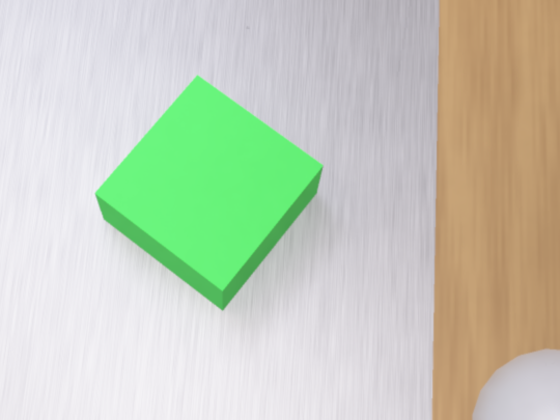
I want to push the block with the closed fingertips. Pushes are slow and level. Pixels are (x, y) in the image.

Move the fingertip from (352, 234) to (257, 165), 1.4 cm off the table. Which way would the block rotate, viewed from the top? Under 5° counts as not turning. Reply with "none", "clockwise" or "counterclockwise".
counterclockwise
